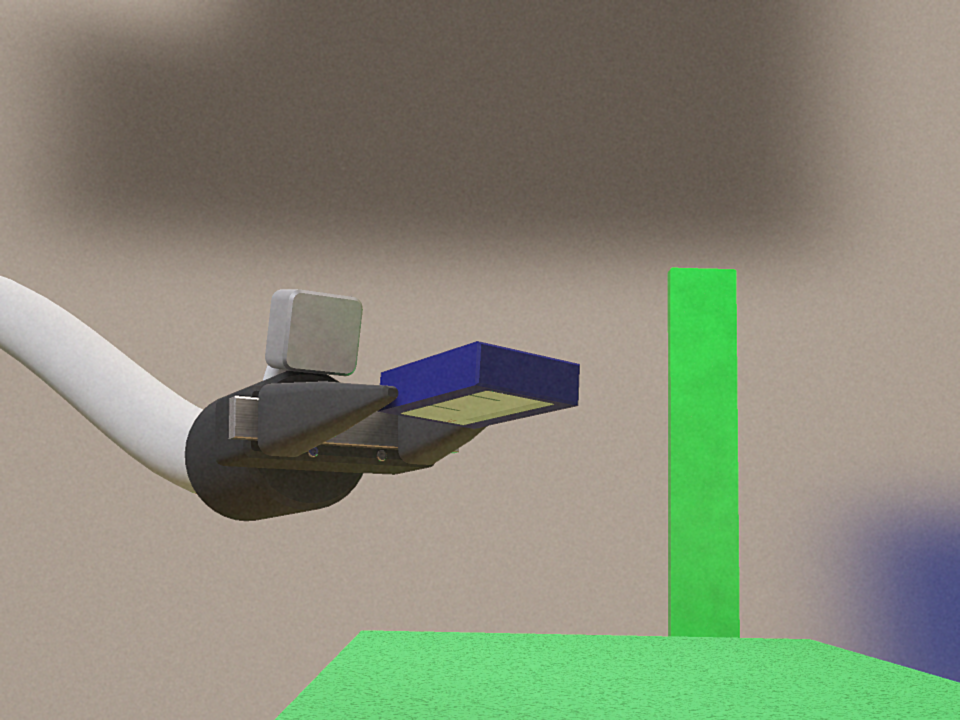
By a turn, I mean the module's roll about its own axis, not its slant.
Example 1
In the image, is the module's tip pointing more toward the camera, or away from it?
toward
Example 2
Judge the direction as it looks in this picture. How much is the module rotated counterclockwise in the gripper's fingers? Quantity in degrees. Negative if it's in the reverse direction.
-5
